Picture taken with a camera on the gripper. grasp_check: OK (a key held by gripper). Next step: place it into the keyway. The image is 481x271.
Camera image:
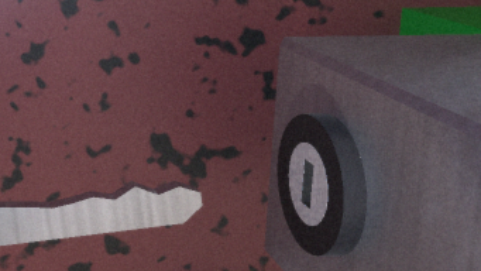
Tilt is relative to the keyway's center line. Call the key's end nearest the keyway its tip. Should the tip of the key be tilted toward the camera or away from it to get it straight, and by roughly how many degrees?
Away from the camera, 3°
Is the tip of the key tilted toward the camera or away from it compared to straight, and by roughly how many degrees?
Toward the camera, 3°
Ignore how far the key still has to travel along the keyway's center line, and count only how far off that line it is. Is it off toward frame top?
No
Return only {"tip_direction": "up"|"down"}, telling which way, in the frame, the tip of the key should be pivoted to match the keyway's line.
{"tip_direction": "down"}
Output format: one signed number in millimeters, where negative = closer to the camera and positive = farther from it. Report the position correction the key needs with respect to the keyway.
5.0
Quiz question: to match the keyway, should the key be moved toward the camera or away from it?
Away from it
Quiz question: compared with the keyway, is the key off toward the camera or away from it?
Toward it
